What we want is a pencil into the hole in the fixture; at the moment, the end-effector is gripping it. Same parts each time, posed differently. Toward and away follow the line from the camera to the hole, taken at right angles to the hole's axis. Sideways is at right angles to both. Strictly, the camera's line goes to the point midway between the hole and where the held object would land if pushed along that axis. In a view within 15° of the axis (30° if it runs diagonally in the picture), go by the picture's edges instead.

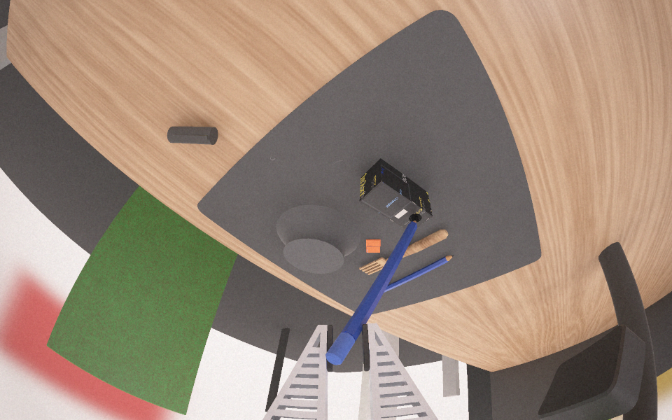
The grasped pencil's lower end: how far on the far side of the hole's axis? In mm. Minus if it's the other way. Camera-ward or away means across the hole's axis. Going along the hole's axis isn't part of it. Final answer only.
2.8

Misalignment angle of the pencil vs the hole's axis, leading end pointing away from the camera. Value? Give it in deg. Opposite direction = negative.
26

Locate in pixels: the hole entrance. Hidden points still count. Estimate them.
(415, 218)

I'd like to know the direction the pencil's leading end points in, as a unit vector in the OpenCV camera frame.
[0.47, -0.36, 0.81]

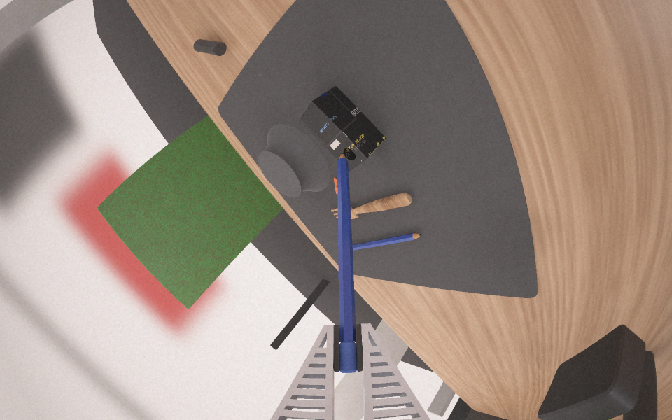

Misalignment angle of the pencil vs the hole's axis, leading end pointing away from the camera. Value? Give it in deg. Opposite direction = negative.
22

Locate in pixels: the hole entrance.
(349, 154)

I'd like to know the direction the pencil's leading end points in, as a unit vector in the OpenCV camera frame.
[0.00, -0.78, 0.63]
